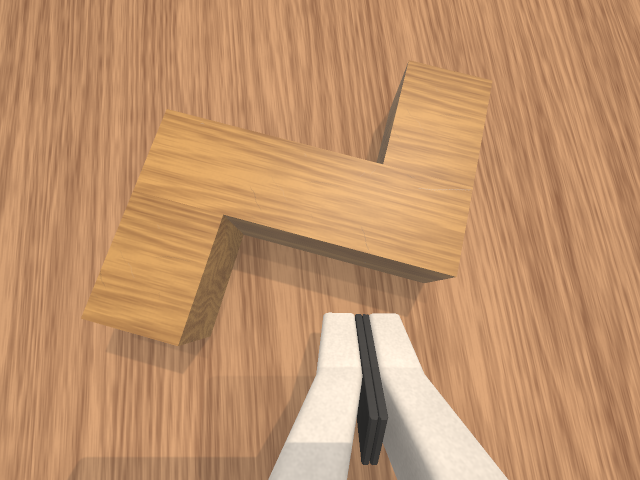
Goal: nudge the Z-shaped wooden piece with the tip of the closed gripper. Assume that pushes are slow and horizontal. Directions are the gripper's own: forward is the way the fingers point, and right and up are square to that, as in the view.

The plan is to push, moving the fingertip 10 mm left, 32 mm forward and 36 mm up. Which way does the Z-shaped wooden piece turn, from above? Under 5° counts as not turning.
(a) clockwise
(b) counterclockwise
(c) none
b
